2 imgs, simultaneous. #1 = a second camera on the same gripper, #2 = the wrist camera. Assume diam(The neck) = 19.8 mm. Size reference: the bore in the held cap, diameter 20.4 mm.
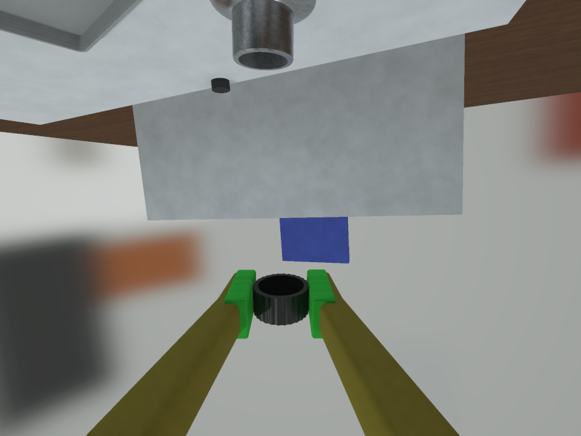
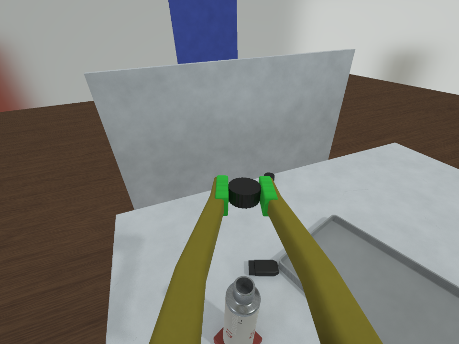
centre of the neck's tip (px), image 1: (263, 61)
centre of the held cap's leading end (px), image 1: (280, 284)
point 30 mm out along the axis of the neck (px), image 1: (263, 155)
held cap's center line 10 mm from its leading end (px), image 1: (281, 305)
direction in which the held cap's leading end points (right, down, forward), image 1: [0.00, -0.98, -0.20]
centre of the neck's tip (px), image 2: (244, 285)
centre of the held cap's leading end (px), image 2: (243, 198)
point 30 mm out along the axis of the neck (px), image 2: (247, 263)
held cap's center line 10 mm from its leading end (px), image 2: (244, 187)
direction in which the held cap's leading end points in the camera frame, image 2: [-0.02, 0.88, 0.48]
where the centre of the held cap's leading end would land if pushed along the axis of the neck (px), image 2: (237, 270)
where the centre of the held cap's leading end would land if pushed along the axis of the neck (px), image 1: (282, 75)
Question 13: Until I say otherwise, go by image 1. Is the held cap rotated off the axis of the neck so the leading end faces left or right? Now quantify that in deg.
left, 1°
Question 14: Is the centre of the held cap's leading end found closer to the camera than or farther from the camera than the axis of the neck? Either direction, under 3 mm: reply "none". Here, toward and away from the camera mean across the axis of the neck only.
farther
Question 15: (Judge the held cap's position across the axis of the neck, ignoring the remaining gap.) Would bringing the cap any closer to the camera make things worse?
No
